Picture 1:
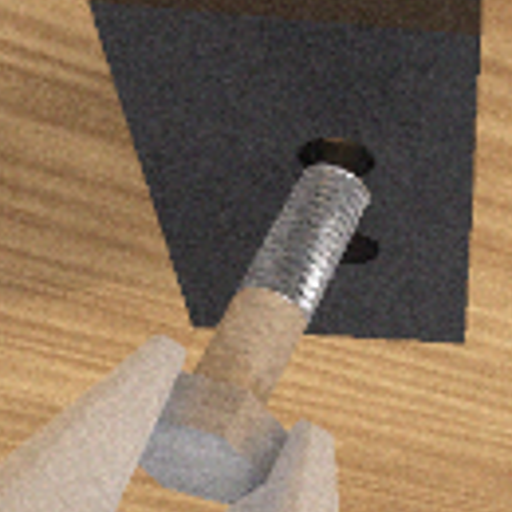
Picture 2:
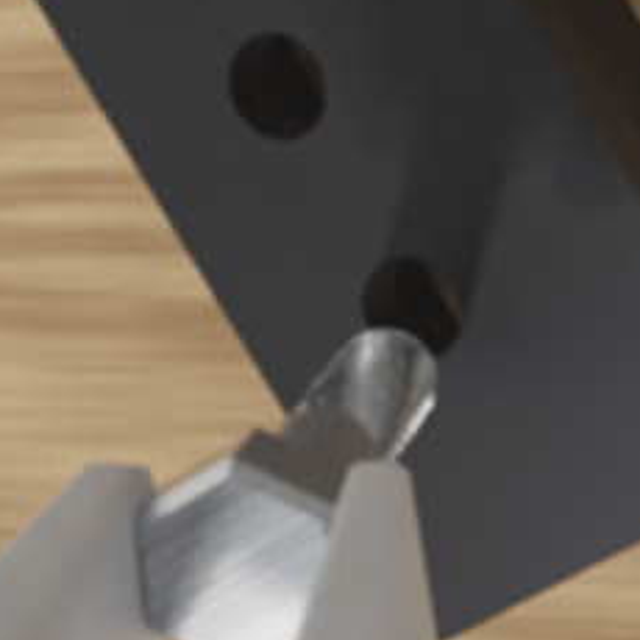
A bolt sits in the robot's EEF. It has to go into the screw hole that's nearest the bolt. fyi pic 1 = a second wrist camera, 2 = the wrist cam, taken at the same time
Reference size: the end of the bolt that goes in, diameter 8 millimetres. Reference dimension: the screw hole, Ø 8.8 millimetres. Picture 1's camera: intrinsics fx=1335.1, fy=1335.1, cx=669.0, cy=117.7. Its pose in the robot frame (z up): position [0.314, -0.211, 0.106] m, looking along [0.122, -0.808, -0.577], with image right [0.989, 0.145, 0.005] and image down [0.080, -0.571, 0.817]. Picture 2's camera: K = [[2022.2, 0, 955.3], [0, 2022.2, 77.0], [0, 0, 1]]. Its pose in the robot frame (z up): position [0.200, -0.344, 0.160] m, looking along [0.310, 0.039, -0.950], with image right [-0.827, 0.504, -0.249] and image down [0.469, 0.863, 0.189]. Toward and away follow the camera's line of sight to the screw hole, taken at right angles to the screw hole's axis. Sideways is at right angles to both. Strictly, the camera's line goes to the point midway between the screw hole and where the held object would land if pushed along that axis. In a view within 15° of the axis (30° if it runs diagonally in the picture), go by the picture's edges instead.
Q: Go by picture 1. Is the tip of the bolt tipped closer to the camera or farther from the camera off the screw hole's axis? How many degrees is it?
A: Farther, 6°
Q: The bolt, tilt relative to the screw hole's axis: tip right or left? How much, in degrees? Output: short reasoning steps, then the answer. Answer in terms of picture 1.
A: Tip at [335, 186]
30 mm back along its center line: [216, 415]
If it were straight, that would be at [293, 446]
The difference has a component of 80.6 px left
At about 10.75 px/mm, that's 80.6 / 10.75 = 7.5 mm
Its back end leans asin(7.5 / 30) = 14° that way, so its tip points right
Answer: Right, 14°
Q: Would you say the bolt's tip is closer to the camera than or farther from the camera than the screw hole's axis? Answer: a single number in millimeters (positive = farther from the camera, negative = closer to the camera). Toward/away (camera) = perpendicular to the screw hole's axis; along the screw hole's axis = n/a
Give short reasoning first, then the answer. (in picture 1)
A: Picture 1: tip at [335, 186], screw hole at [336, 159]
Picture 2: tip at [387, 375], screw hole at [411, 310]
Let g be the gap along the axis, d the offset away from picture 1's camera, and s the offset to the right in picture 1
s ≈ 0.4 mm
In picture 1 it looks 3.0 mm out along the axis: 0.84 g + 0.54 d = 3.0
In picture 2 it looks 3.4 mm across the axis (down is positive): -0.99 d - 0.14 s = 3.4
Solving: g = 5.8 mm, d = -3.5 mm
Answer: -3.5
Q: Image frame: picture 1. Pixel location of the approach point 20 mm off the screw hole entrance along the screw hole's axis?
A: [310, 315]
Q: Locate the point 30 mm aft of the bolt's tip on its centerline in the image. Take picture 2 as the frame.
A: [266, 535]
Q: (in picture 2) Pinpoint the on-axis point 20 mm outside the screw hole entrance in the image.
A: [268, 394]
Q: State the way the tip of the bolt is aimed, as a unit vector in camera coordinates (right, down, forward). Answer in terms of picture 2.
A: [-0.02, -0.19, 0.98]
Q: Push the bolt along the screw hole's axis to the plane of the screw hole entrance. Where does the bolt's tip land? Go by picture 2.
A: [425, 351]
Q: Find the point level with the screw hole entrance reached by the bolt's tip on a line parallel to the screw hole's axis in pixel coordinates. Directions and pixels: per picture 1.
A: [343, 143]
